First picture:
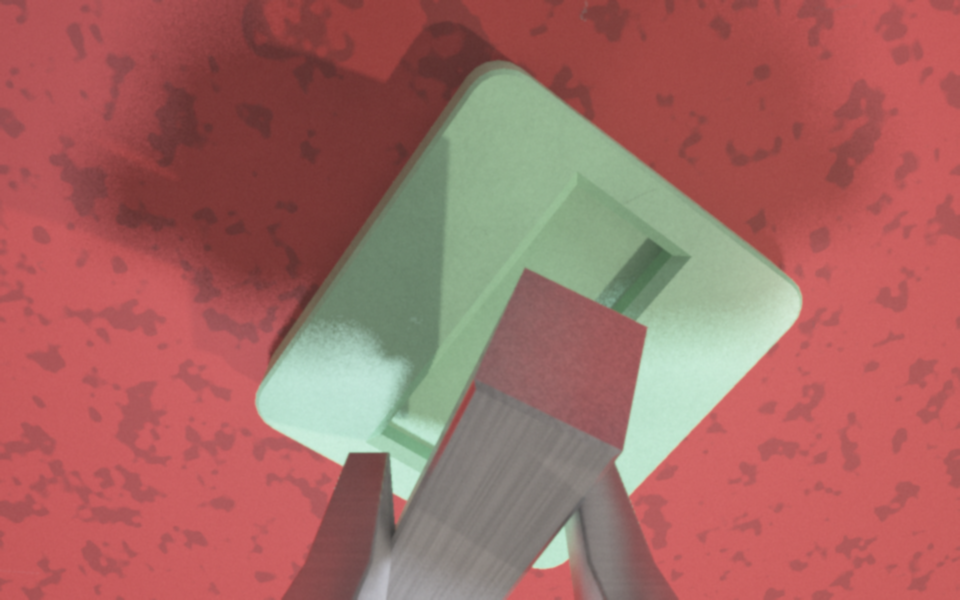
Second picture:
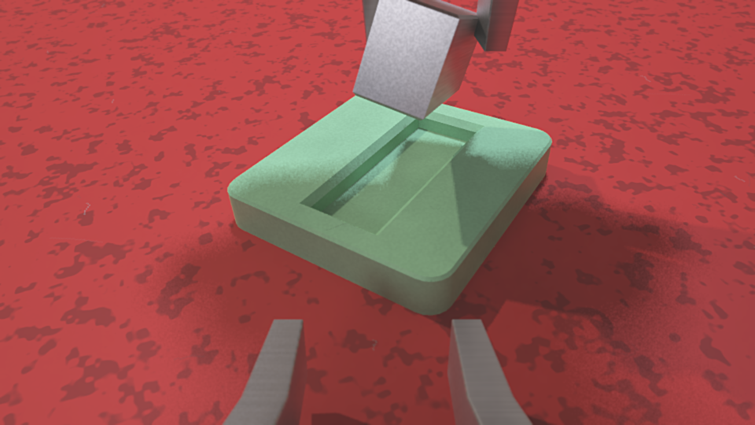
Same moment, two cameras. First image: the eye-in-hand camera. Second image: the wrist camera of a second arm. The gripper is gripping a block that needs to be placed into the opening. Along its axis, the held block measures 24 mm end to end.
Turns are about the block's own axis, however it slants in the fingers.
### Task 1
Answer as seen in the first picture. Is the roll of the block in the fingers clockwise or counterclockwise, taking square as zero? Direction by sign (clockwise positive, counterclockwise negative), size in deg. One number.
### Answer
20
